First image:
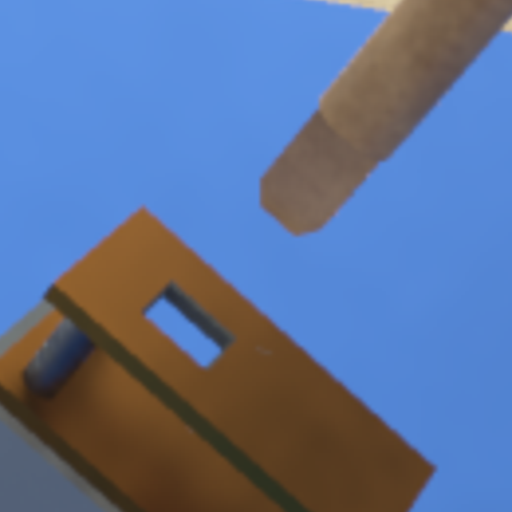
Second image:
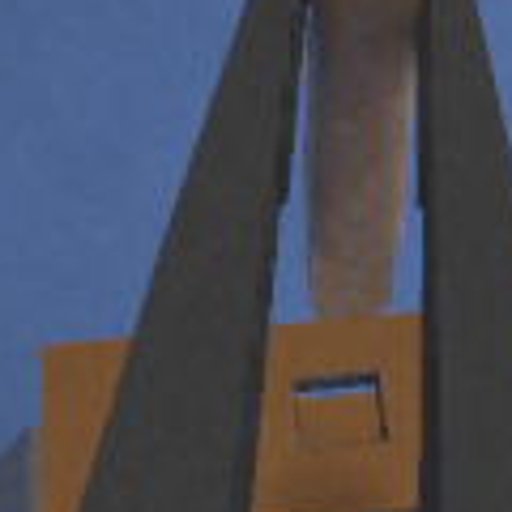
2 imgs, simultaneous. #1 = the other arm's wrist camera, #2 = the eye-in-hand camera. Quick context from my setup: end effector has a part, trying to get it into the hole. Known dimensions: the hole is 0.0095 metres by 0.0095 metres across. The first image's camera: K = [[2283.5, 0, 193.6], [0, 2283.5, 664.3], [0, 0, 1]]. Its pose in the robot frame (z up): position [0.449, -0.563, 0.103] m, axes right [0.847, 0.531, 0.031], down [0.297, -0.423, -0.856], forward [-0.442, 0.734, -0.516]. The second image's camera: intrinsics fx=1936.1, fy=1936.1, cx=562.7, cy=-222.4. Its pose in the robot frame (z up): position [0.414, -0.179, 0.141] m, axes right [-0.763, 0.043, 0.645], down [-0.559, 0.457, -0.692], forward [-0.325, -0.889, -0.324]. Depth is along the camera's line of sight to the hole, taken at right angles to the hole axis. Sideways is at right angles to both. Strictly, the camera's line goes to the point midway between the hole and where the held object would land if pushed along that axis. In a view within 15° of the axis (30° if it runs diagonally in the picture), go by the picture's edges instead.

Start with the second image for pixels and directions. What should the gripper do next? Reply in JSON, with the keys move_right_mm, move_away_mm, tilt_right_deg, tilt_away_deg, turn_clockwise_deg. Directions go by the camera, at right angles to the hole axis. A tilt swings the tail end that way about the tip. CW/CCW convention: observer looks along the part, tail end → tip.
{"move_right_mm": 0.1, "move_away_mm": 0.0, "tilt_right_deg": 0, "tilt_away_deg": 0, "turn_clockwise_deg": 0}
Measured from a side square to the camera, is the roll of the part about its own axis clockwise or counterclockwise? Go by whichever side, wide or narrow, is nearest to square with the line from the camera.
counterclockwise
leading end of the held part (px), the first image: [284, 213]
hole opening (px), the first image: [189, 324]
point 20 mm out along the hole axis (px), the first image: [289, 205]
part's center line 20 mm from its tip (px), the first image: [393, 84]
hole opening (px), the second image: [340, 408]
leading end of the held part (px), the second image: [345, 300]
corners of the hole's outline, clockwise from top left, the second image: [295, 380], [375, 372], [385, 438], [303, 446]
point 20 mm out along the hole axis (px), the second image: [347, 293]
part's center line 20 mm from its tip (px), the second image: [353, 173]
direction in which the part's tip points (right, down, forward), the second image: [-0.10, 0.83, 0.55]
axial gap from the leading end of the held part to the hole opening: 19 mm
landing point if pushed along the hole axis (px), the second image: [339, 408]
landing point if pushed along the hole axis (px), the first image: [190, 325]
